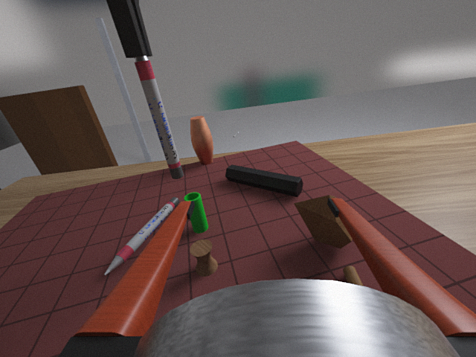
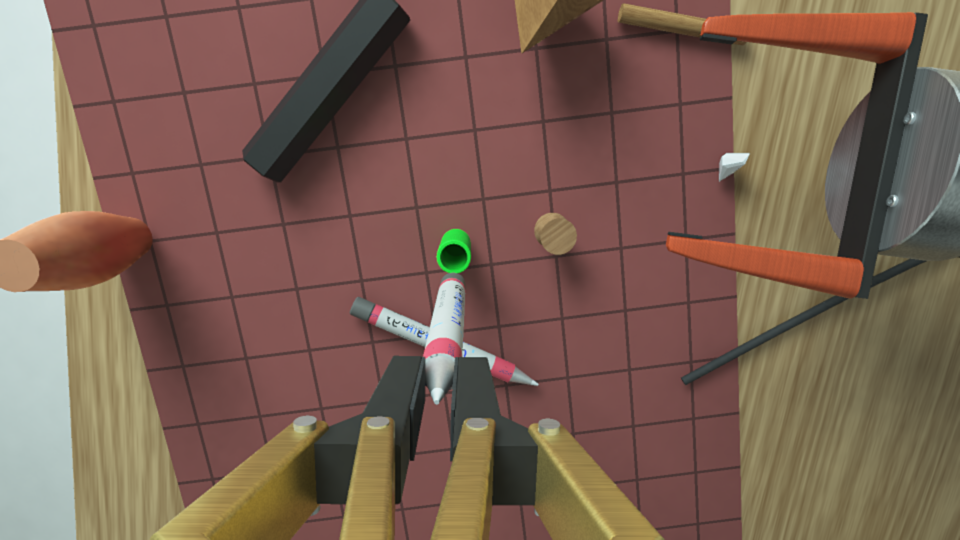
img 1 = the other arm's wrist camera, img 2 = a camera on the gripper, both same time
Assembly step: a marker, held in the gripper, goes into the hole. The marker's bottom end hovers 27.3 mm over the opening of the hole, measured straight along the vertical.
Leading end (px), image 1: [178, 176]
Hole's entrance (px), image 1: [192, 196]
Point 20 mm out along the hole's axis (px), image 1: [187, 181]
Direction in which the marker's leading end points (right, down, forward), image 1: [0.14, 0.87, 0.48]
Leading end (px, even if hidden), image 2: [453, 284]
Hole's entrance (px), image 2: [453, 257]
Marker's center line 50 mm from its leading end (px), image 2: [448, 314]
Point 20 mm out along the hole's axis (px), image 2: [452, 264]
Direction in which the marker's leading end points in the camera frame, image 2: [-0.03, -0.23, 0.97]
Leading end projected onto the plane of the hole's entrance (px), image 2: [454, 272]
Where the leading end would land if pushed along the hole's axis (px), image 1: [184, 198]
